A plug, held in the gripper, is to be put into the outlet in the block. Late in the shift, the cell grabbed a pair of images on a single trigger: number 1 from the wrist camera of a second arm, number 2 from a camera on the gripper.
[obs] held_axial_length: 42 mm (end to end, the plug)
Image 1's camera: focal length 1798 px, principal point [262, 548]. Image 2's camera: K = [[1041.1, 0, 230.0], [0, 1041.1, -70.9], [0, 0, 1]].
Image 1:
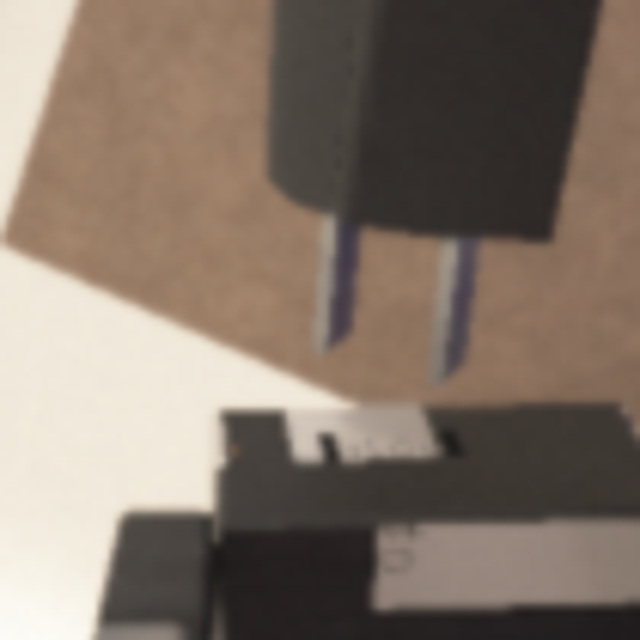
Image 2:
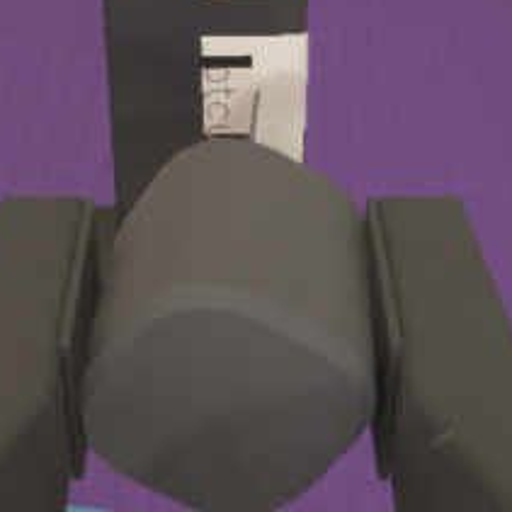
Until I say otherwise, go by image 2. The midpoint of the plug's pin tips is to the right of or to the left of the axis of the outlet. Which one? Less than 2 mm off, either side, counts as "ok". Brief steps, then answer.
Tip at [252, 137], outlet at [227, 104]
Gap along the axis ≈ 8.1 mm
Pushed straight in, it lands at [250, 103]
Its miss has a component of 23.5 px to the right
Scale that way ≈ 7.61 px/mm
Offset = 23.5 / 7.61 = 3.1 mm
Final answer: Right
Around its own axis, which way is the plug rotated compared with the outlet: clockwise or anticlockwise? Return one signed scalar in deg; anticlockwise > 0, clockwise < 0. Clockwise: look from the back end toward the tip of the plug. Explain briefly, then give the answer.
Across its tip, its midline runs from [230, 125] to [273, 149]
Matched to the outlet, that would run from [226, 136] to [277, 138]
So it's rolled about 32° clockwise
Final answer: -32
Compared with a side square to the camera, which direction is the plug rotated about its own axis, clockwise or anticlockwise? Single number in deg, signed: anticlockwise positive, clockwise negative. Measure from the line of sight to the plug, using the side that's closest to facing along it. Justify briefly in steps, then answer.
Across its tip, its midline runs from [230, 125] to [273, 149]
Square to the camera, that would run from [226, 134] to [277, 140]
So it's rolled about 26° clockwise
Final answer: -26
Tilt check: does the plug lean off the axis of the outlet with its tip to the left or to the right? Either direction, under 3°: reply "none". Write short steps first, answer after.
Tip at [252, 137]
30 mm back along its center line: [231, 315]
If it were straight, that would be at [257, 308]
The difference has a component of 26.3 px to the left
At about 10.23 px/mm, that's 26.3 / 10.23 = 2.6 mm
Its back end leans asin(2.6 / 30) = 5° that way, so its tip points to the right
Final answer: Right
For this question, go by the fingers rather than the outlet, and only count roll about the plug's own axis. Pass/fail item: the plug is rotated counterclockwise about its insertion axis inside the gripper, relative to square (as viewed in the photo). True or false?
False
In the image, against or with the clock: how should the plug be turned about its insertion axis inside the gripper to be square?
against the clock
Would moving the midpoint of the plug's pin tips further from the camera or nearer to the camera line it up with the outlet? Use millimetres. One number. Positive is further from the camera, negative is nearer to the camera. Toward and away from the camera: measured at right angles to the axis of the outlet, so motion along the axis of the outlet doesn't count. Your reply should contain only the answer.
0.1
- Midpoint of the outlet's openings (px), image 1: [390, 444]
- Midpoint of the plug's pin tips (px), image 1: [389, 359]
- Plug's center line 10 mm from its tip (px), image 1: [397, 269]
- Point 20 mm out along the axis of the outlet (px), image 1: [399, 258]
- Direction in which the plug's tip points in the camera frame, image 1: [-0.05, 0.83, 0.56]
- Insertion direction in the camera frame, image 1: [-0.01, 0.87, 0.48]
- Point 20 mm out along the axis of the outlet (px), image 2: [226, 197]
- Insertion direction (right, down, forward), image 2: [0.00, -0.37, 0.93]
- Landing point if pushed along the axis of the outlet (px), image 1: [385, 431]
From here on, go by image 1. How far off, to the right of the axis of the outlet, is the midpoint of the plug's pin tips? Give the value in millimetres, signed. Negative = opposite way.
-0.6
